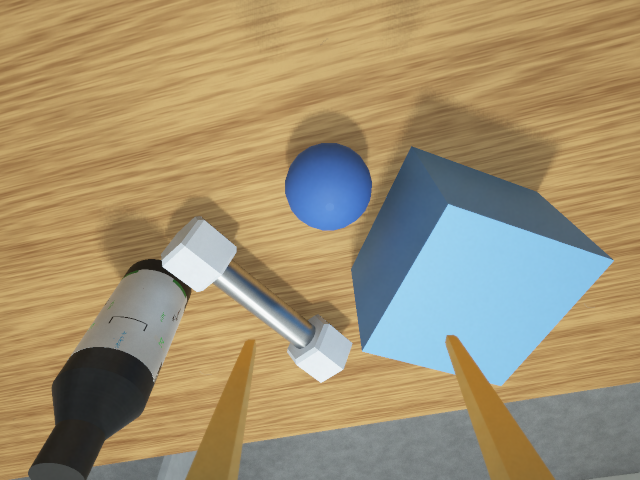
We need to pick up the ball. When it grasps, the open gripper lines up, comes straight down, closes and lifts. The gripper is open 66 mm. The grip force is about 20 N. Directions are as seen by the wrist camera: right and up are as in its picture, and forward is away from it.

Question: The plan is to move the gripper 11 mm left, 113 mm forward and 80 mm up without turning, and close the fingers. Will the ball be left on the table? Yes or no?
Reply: Yes

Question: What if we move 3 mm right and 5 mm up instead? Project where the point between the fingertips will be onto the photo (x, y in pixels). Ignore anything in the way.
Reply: [358, 327]

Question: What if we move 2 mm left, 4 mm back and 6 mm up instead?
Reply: [346, 324]
